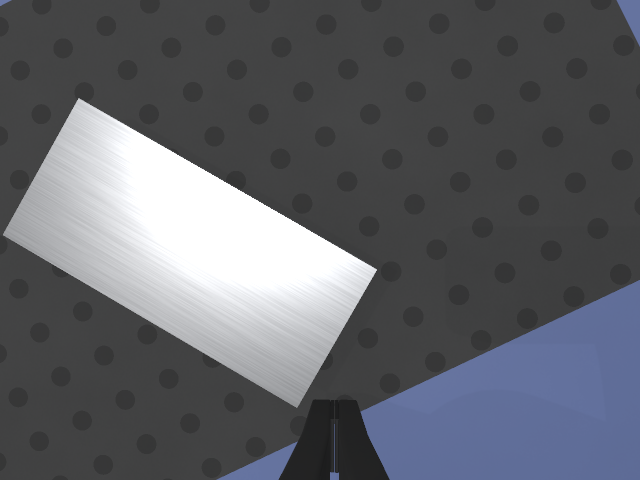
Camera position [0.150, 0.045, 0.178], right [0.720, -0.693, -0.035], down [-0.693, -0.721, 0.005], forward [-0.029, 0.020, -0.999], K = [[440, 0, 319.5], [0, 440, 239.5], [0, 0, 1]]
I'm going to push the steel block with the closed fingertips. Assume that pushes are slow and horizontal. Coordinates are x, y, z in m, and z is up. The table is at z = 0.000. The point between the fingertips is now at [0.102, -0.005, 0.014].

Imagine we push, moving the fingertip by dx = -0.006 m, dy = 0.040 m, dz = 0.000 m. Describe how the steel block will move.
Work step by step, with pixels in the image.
The push goes from [334, 423] to [248, 356].
In the image, it goes mostly left.
The center of mass is at [199, 250].
The push's line passes below the center of mass.
Pushing left, below the center of mass, turns it clockwise.
Answer: It slides, and turns clockwise by about 10° (seen from above).
